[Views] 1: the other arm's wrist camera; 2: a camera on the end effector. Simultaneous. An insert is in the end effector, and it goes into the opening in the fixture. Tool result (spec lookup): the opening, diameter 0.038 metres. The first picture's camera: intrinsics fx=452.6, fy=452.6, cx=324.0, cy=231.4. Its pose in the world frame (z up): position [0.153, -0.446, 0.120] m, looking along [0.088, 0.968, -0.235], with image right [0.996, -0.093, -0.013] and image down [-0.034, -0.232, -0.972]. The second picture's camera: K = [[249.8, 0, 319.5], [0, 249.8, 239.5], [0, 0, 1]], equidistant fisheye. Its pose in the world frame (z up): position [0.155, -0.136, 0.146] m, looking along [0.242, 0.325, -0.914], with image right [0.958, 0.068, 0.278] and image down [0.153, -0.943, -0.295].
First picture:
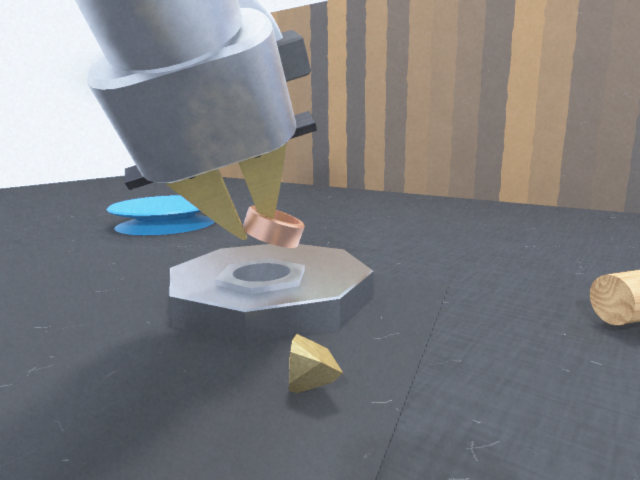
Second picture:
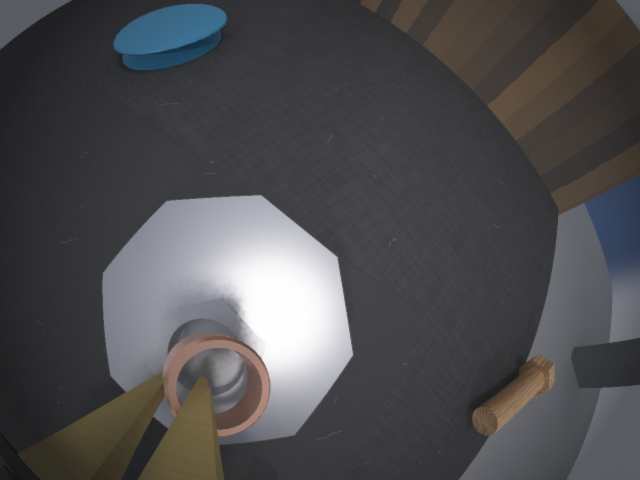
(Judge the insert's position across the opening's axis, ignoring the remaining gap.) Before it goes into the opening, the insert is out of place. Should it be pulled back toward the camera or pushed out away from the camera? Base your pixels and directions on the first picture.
Pushed out

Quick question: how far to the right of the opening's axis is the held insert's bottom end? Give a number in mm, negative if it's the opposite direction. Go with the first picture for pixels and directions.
+6.5

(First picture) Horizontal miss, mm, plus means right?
6.5 mm

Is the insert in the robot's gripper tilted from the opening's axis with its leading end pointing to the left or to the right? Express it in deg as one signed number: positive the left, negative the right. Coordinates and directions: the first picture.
+21

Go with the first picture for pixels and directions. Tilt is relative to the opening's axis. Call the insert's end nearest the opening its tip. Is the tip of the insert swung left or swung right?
It's swung left.
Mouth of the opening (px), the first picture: x=261, y=271
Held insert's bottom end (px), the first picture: x=270, y=236
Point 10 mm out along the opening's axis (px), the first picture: x=261, y=257
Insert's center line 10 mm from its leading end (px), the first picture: x=275, y=221
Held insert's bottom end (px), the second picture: x=211, y=379
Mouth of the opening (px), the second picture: x=205, y=358
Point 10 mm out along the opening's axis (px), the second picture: x=201, y=361
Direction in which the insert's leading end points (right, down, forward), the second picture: [-0.60, 0.23, 0.77]
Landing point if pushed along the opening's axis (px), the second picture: x=218, y=366
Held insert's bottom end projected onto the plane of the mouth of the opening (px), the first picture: x=271, y=272

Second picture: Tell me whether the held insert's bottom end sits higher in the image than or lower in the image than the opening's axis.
Lower
